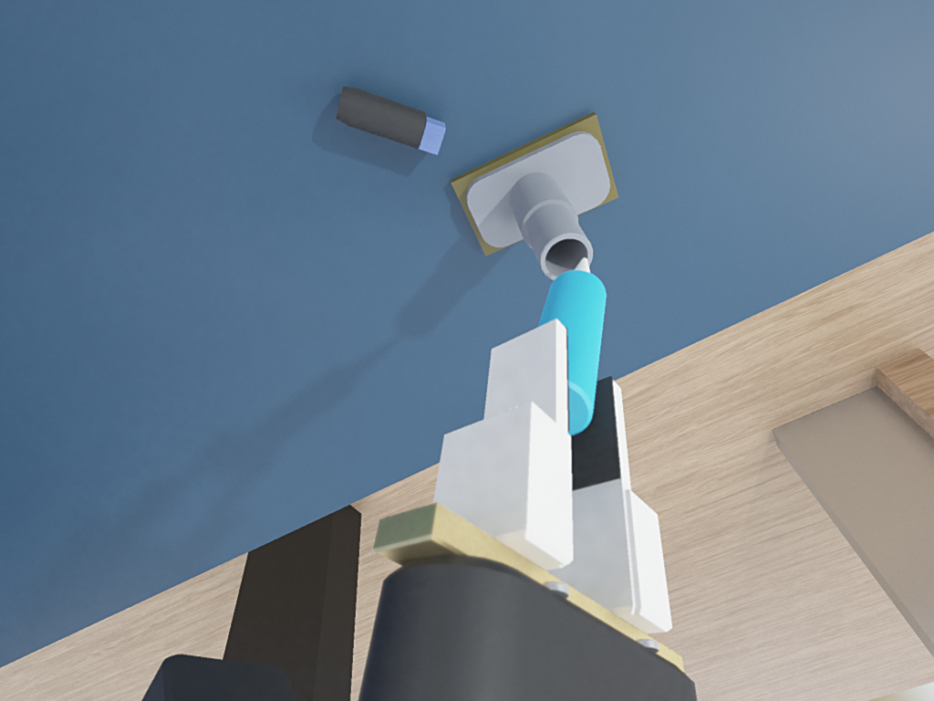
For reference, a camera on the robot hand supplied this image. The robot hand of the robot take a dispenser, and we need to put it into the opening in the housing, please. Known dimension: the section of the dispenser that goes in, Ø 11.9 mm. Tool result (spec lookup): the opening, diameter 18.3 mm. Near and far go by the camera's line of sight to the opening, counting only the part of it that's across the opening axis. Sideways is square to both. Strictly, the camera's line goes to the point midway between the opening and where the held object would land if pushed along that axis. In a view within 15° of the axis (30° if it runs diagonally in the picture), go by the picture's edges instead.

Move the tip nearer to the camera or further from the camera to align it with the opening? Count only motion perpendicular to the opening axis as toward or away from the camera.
Further
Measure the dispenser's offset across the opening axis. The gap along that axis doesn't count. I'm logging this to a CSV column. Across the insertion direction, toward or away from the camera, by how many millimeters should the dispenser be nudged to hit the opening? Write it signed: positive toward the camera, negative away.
-2
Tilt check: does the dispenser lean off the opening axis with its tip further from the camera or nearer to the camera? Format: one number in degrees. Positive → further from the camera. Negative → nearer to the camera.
+15
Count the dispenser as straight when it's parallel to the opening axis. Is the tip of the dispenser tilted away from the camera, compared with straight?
Yes
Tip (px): [584, 260]
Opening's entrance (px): [566, 258]
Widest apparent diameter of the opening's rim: 45 px
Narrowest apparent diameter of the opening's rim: 37 px
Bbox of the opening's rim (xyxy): [545, 238, 587, 277]
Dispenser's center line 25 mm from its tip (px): [578, 288]
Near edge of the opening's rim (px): [557, 242]
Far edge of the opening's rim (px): [575, 274]
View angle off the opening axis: 32 degrees
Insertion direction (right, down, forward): [-0.10, -0.61, 0.79]
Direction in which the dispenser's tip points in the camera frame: [0.26, -0.54, 0.80]
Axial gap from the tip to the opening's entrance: 11 mm
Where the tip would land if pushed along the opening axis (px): [577, 247]
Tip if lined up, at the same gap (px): [573, 271]
